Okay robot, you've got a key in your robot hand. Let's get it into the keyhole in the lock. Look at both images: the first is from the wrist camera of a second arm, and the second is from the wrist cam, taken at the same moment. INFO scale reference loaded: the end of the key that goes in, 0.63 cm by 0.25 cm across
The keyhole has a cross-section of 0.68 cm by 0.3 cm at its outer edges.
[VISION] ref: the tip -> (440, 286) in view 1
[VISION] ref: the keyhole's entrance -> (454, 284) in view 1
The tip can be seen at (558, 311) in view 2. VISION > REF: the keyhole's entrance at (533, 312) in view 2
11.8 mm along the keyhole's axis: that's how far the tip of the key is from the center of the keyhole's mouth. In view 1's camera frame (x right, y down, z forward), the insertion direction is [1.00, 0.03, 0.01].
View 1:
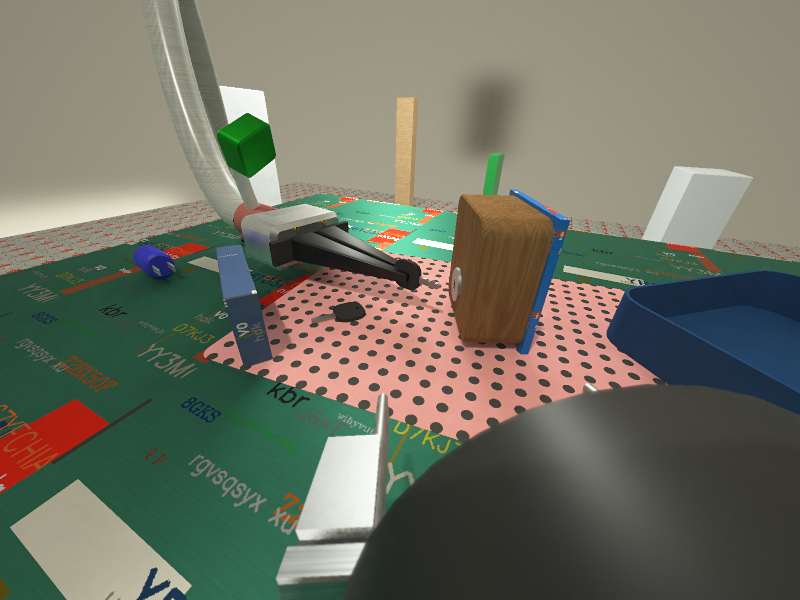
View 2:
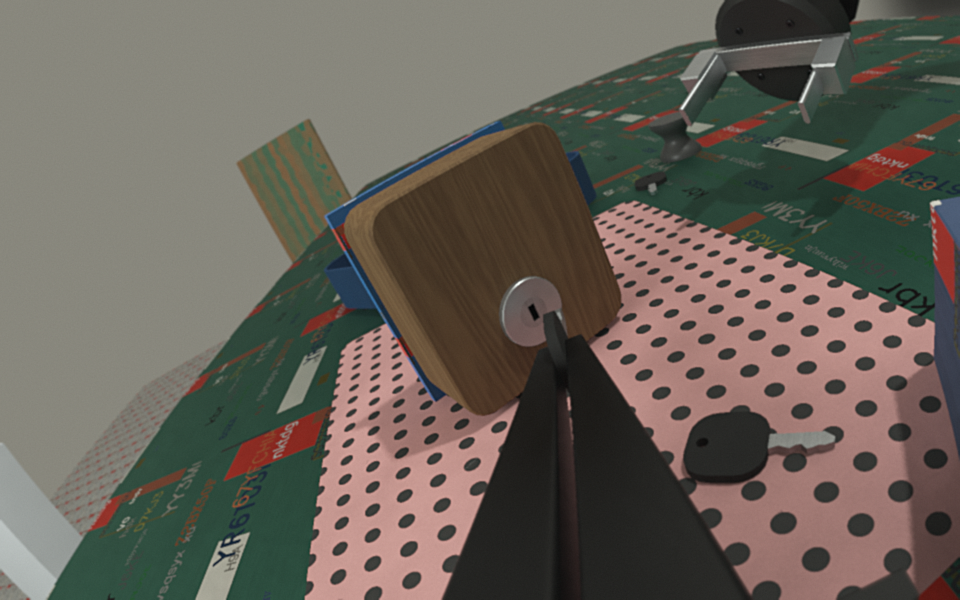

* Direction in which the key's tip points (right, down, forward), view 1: [0.82, 0.34, -0.46]
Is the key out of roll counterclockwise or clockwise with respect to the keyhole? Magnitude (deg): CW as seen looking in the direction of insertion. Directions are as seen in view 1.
0°
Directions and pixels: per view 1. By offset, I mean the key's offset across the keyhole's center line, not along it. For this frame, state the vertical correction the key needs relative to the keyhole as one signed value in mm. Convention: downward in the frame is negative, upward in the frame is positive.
+1.9 mm
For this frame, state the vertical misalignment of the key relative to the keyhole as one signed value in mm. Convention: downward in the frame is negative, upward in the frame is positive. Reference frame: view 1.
-1.9 mm
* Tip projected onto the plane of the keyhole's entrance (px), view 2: (541, 306)
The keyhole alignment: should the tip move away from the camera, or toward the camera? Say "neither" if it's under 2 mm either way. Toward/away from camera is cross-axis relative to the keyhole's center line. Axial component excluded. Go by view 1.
Away
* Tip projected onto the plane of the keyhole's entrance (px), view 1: (455, 287)
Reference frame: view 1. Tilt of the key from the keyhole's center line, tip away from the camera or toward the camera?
Toward
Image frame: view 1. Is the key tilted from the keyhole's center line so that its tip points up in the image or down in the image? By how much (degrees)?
17° down
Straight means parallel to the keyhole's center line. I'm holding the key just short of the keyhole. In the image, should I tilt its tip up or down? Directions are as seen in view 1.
Up
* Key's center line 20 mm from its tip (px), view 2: (561, 335)
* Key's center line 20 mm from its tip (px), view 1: (419, 279)
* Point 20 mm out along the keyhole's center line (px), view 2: (563, 321)
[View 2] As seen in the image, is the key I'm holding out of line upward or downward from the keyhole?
upward
